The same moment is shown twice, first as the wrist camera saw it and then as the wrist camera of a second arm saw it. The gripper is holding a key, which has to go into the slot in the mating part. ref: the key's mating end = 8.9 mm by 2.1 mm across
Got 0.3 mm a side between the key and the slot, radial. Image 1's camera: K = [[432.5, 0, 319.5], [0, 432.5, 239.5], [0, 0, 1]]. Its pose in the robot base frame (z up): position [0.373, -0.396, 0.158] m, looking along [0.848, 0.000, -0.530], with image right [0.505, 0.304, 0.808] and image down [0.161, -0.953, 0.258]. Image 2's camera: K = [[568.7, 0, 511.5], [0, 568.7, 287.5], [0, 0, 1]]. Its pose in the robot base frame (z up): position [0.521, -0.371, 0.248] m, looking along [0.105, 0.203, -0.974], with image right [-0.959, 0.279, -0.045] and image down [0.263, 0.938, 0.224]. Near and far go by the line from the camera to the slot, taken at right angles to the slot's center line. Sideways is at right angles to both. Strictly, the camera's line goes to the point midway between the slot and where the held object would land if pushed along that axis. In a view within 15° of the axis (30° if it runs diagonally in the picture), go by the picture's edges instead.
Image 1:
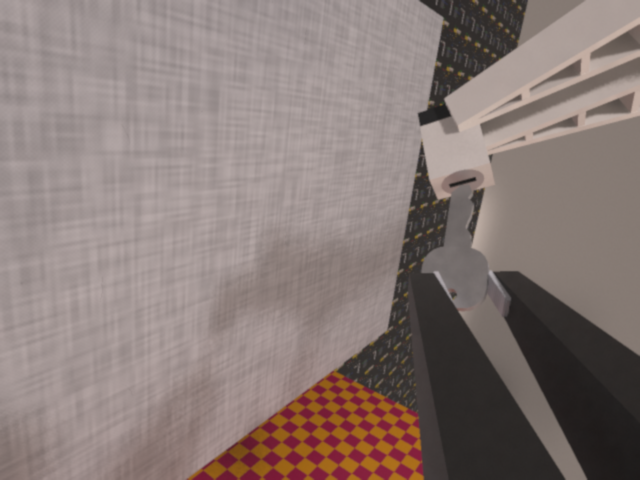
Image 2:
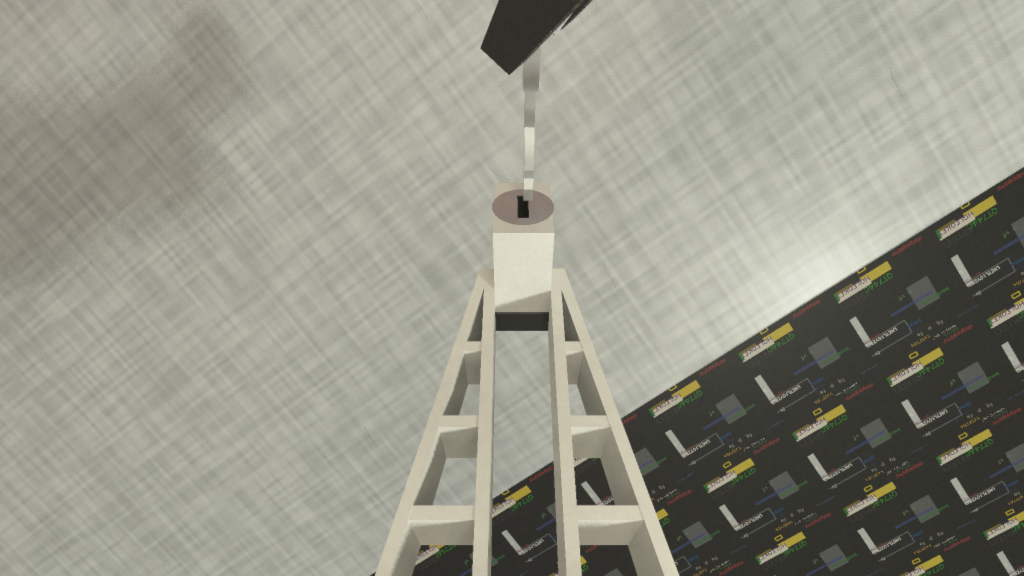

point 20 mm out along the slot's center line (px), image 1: [473, 230]
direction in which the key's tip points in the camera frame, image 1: [0.24, -0.90, 0.37]
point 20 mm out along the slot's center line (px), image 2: [524, 129]
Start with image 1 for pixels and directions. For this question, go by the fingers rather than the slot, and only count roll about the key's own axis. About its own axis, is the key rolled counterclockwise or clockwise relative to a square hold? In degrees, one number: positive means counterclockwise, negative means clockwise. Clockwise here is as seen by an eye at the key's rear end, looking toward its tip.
+25.4
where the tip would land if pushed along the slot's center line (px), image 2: [527, 208]
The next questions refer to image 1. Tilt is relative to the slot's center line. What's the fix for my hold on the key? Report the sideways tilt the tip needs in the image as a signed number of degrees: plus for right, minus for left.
-16.4°
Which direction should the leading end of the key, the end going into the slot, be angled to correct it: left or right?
left
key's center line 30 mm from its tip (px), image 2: [530, 61]
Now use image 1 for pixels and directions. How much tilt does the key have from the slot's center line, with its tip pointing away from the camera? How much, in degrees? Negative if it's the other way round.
-0.4
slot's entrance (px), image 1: [462, 182]
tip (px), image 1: [465, 186]
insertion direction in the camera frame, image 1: [-0.02, -0.87, 0.49]
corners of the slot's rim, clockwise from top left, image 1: [448, 183], [475, 176], [476, 180], [450, 187]
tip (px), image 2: [528, 198]
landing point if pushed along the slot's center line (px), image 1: [464, 179]
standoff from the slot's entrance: 3 mm
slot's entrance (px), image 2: [522, 206]
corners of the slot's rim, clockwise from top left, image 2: [517, 195], [528, 195], [529, 218], [517, 218]
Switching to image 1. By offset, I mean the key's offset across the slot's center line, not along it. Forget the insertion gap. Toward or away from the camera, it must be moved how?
Away from the camera
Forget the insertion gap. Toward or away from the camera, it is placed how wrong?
Too much toward the camera
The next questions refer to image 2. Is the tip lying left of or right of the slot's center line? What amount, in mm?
right, 1 mm
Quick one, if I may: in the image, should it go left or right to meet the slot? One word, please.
left
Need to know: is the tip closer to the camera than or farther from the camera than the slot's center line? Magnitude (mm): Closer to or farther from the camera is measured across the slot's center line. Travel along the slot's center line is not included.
closer, 1 mm
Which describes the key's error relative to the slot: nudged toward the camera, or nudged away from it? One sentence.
It's nudged toward the camera.
